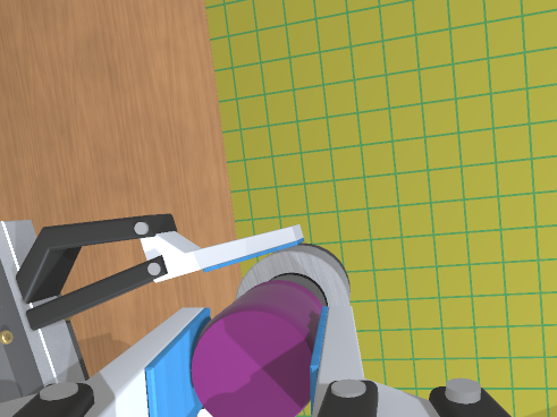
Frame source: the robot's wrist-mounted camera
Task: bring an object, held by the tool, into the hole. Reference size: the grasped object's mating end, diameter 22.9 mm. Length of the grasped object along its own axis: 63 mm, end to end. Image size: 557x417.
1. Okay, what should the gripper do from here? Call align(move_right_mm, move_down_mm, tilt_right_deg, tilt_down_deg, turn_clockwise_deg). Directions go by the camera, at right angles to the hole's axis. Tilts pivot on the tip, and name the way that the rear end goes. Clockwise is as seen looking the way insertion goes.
align(0.0, 0.0, 0, 0, 0)
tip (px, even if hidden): (290, 310)
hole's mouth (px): (291, 308)
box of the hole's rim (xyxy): [255, 272, 327, 344]
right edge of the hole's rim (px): (328, 308)
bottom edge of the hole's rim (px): (292, 344)
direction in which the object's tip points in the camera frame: [0.02, -0.07, 1.00]
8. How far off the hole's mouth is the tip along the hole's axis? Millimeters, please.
Can't tell exactly when looking along the axis: about 1 to 19 mm. A side view would settle it.
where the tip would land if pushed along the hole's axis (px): (291, 308)
